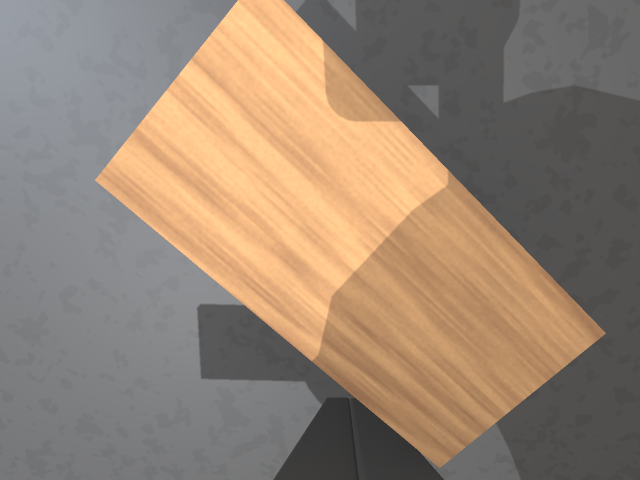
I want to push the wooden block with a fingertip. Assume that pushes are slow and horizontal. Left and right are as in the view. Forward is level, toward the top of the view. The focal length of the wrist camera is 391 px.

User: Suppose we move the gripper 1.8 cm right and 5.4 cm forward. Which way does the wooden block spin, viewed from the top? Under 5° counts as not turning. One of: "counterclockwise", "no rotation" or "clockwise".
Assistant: counterclockwise

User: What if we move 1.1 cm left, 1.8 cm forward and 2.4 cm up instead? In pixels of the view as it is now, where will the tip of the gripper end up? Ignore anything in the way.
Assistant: [303, 413]
